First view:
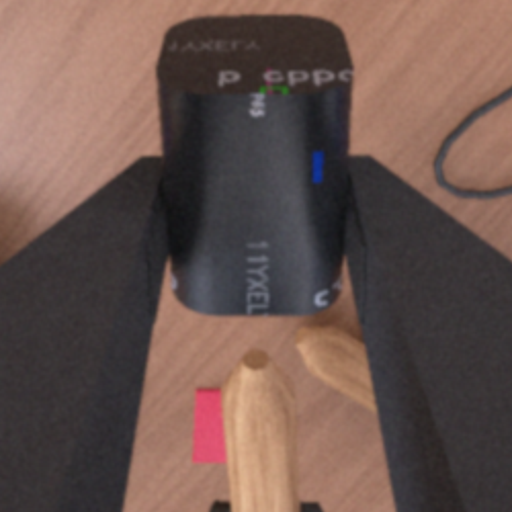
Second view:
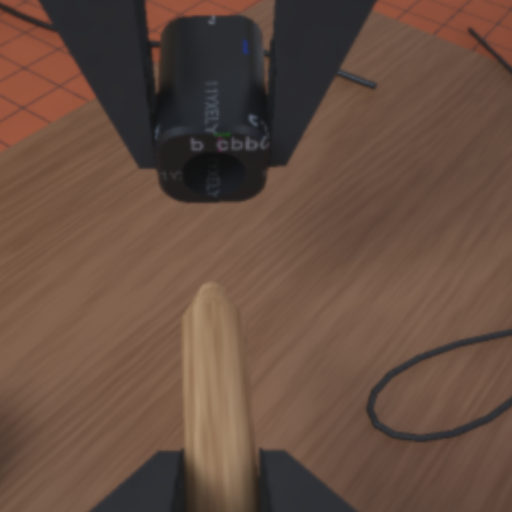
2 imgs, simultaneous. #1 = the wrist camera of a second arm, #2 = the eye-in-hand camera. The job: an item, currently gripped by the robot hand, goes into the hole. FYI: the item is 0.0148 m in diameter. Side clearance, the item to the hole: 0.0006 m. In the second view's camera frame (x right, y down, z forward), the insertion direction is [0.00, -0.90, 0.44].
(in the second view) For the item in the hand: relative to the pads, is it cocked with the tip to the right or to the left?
Left
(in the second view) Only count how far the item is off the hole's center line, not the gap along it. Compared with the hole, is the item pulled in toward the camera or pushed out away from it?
Pushed out
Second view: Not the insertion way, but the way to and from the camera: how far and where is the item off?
5.1 mm too far from the camera
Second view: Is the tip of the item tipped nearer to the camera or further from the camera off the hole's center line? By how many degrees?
Further, 1.2°
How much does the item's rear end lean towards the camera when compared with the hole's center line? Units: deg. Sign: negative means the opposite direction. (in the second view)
1.2
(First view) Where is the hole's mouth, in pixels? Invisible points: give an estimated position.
[258, 255]
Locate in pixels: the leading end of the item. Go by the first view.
[255, 359]
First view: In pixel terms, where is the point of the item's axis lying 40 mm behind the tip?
[264, 498]
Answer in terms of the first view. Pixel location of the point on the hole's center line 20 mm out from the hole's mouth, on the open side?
[258, 342]
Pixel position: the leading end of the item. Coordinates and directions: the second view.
[211, 288]
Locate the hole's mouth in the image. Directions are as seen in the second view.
[213, 174]
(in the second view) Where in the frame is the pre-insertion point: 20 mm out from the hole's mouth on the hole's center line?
[214, 240]
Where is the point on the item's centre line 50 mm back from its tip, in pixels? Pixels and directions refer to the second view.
[222, 502]
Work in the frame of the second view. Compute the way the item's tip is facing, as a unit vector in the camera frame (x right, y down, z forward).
[-0.04, -0.89, 0.46]
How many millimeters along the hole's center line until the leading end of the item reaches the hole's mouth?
29.9 mm
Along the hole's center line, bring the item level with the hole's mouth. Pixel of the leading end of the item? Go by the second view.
[211, 188]
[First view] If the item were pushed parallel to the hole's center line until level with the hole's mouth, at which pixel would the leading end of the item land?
[254, 235]
